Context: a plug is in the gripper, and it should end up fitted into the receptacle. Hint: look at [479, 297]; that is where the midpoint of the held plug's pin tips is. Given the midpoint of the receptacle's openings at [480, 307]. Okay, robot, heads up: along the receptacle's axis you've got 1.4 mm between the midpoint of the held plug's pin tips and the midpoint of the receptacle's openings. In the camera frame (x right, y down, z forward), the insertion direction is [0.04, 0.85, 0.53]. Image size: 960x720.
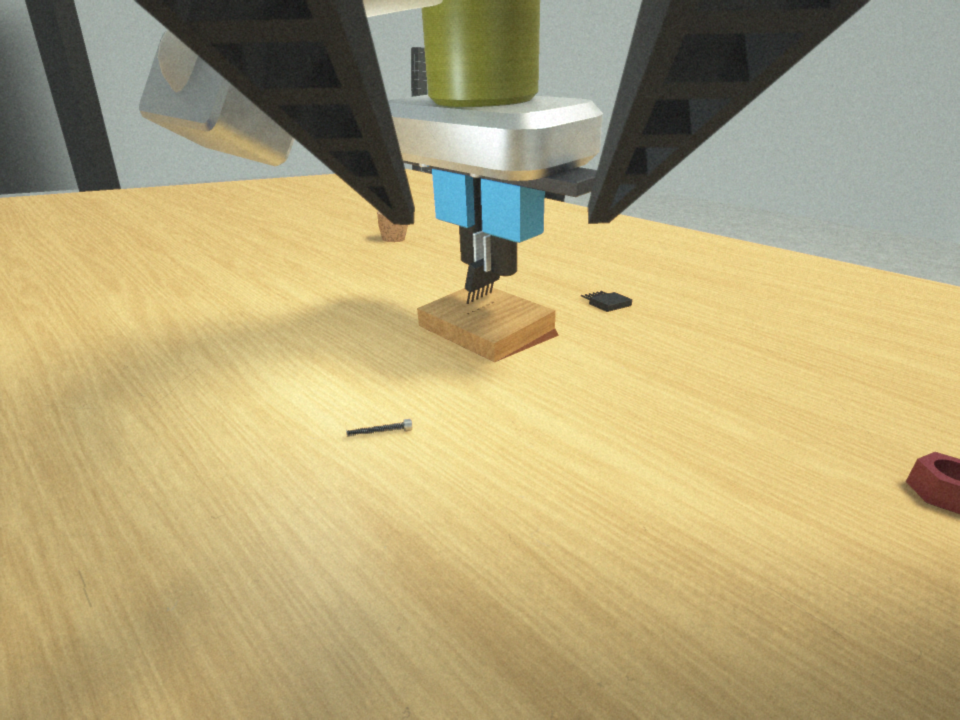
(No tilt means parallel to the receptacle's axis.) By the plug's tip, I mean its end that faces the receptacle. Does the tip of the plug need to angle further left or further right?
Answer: Further right
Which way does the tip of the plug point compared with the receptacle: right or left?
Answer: Left
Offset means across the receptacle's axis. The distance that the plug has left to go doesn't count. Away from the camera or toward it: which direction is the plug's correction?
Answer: Toward the camera.
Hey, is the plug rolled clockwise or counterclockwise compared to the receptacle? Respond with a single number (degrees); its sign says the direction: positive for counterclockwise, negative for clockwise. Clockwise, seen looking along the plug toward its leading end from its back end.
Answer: 0
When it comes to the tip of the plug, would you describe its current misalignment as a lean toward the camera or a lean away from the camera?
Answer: Away
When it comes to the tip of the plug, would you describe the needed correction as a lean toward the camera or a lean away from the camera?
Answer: Toward
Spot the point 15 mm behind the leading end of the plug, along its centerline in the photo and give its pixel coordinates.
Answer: [483, 275]
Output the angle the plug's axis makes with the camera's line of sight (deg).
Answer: 53 degrees
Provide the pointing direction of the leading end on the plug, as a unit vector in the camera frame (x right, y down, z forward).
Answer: [-0.17, 0.69, 0.70]
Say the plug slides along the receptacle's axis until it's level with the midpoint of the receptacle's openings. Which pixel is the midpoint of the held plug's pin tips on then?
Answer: [479, 300]
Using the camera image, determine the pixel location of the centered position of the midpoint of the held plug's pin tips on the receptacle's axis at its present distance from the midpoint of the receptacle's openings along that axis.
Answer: [480, 305]
